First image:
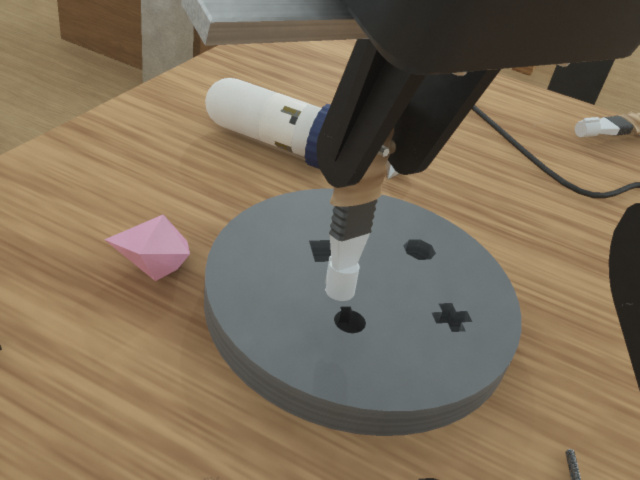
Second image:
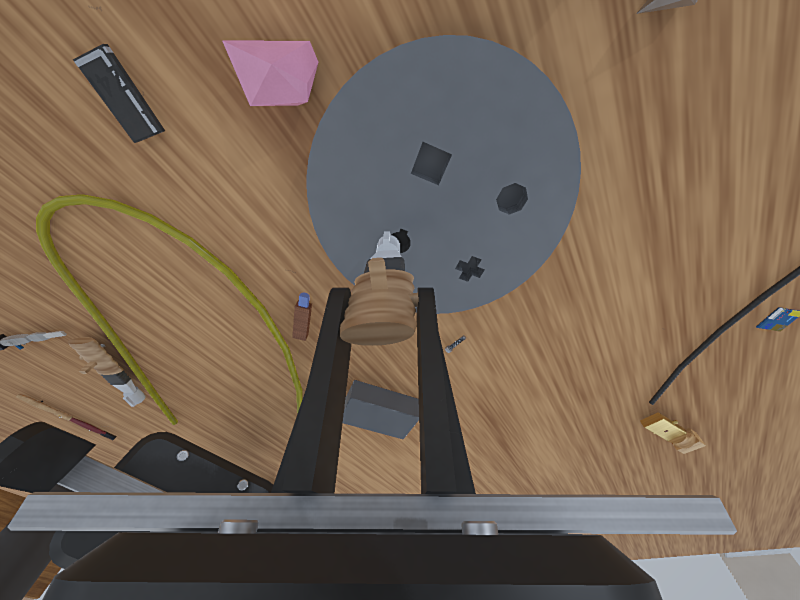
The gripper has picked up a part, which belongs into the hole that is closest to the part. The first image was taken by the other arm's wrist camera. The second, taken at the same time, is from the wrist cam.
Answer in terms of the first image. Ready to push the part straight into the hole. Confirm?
Not yet. Swing the part's tail end 2.6° right and 7.2° to the near side, pivoting on its tip. Twist it 25.5° clockwise, as seen from its tail end. Shift the part 5.7 mm right. Then slide it straight in.
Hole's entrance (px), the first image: [349, 321]
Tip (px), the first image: [339, 292]
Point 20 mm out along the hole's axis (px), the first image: [360, 279]
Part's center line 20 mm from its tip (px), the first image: [348, 242]
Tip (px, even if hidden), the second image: [388, 245]
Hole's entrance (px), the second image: [399, 242]
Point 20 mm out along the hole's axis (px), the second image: [396, 262]
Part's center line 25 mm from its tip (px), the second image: [385, 267]
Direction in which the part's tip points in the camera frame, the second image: [0.00, -0.50, 0.87]
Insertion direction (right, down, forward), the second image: [0.06, -0.60, 0.80]
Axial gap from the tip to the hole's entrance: 11.7 mm
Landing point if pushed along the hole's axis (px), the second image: [390, 234]
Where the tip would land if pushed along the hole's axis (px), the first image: [334, 316]

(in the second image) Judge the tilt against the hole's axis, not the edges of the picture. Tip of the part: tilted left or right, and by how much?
Left by 1.7°

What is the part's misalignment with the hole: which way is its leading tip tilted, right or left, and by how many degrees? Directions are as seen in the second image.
Left, 1.7 degrees
